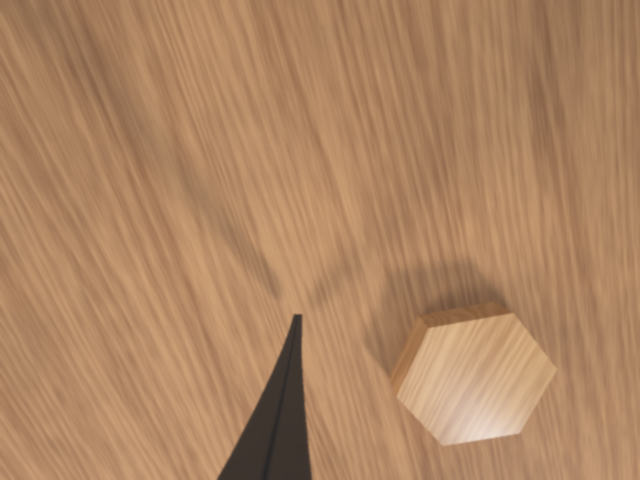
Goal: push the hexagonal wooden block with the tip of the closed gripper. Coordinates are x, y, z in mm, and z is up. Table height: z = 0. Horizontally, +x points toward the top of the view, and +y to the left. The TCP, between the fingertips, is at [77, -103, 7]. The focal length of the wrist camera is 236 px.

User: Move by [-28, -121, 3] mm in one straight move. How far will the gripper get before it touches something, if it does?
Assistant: About 58 mm

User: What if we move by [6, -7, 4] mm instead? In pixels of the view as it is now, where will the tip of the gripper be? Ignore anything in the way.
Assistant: [310, 315]

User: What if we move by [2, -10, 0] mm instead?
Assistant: [318, 318]
